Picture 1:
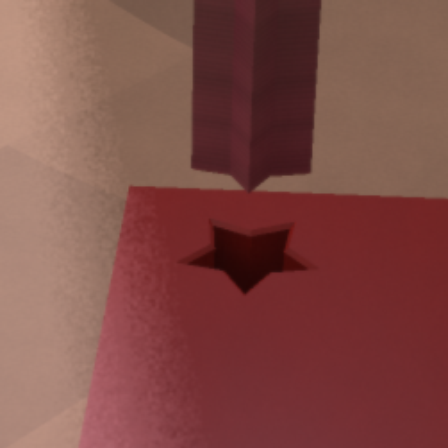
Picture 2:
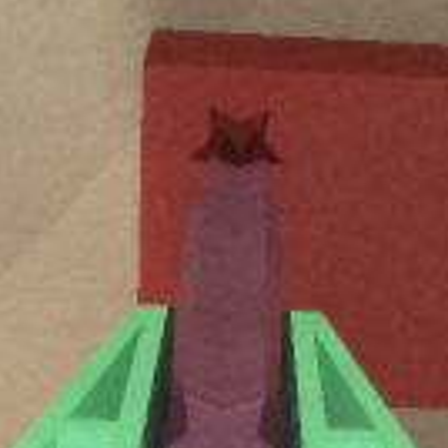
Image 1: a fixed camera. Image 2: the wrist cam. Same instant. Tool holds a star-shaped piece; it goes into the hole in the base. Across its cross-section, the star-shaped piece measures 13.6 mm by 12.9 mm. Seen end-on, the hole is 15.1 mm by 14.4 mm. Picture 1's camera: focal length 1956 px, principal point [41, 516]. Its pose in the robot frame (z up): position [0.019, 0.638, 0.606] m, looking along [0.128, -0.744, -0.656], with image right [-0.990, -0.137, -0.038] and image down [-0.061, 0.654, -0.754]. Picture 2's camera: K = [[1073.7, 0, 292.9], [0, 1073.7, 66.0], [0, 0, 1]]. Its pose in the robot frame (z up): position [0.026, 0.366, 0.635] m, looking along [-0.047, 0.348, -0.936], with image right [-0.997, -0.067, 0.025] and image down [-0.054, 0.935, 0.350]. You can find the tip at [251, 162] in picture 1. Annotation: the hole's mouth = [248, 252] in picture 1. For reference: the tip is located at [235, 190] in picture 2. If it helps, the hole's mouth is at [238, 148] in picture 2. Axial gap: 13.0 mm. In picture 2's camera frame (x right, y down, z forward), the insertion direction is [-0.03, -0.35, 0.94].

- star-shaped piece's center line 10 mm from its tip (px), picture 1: [254, 84]
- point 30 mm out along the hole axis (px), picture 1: [257, 21]
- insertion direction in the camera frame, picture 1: [0.04, 0.75, 0.66]
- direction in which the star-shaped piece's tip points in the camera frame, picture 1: [0.04, 0.75, 0.66]
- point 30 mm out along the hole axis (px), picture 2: [233, 240]
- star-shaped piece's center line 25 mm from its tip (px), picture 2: [231, 278]
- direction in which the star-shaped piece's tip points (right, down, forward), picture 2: [-0.03, -0.35, 0.94]
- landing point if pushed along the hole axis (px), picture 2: [237, 154]
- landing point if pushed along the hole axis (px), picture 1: [248, 257]

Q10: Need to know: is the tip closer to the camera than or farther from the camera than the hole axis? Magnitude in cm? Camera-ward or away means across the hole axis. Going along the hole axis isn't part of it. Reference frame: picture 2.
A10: 0.11 cm farther
